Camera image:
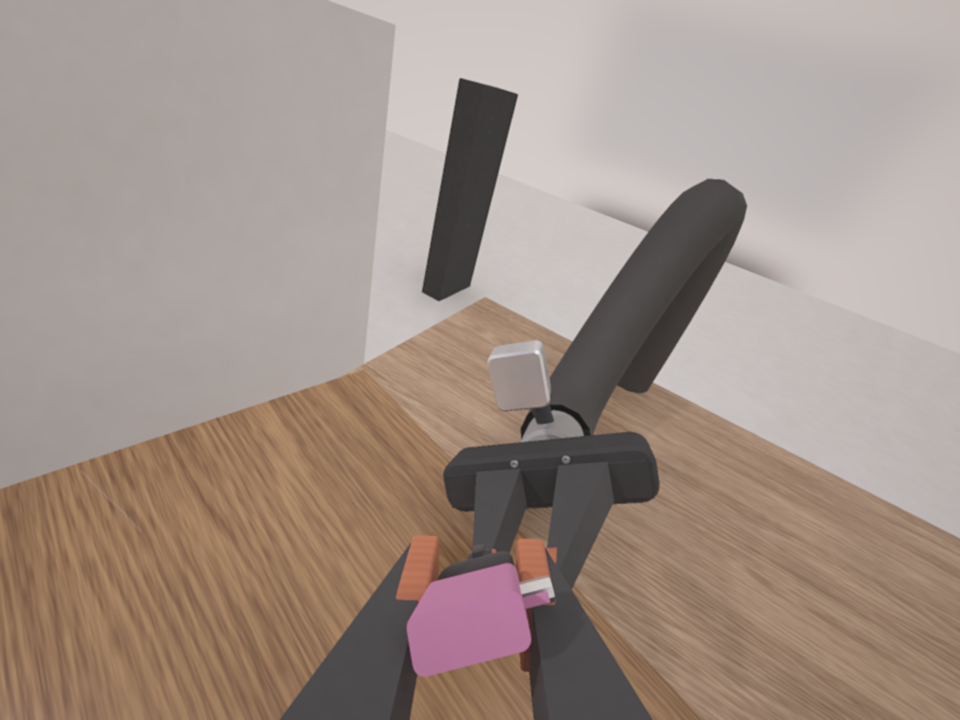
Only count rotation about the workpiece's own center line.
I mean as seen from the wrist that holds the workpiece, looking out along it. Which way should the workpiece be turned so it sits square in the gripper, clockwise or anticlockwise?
Clockwise
